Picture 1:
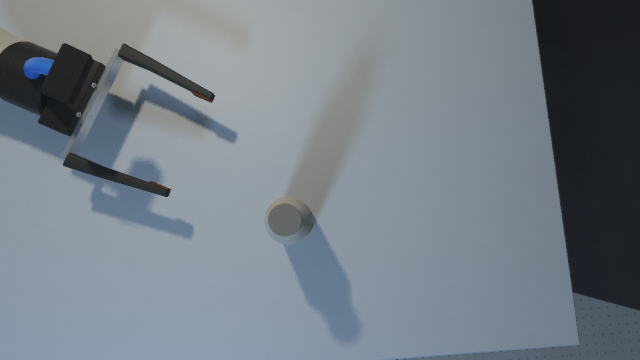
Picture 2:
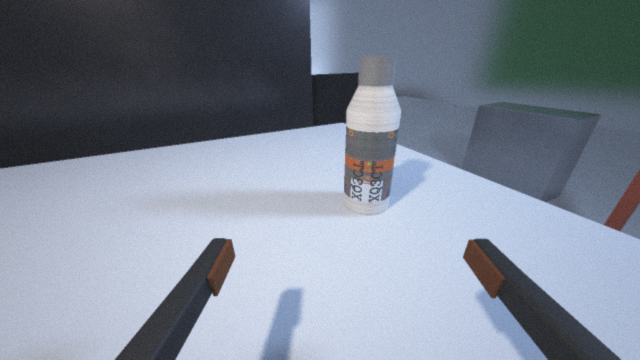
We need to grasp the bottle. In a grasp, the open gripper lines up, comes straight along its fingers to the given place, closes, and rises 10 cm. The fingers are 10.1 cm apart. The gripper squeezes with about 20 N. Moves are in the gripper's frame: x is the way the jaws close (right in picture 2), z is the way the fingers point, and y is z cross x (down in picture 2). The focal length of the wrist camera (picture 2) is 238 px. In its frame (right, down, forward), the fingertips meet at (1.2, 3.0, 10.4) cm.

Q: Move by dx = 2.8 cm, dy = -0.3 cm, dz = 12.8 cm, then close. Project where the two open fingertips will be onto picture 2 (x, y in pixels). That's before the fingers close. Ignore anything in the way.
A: (311, 147) and (423, 146)

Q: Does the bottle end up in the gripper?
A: Yes.
